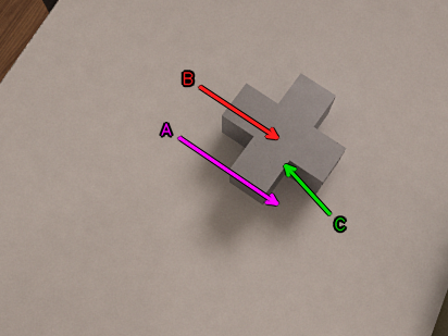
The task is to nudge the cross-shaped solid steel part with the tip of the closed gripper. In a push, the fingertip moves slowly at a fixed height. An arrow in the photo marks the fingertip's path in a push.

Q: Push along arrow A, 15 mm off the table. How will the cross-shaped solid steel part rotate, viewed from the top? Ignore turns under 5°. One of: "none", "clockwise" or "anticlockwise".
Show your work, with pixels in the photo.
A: The push goes from (179, 138) to (276, 203).
In the photo, it goes mostly right.
The center of mass is at (281, 140).
The push's line passes below the center of mass.
Pushing right, below the center of mass, turns it counterclockwise.
Answer: anticlockwise
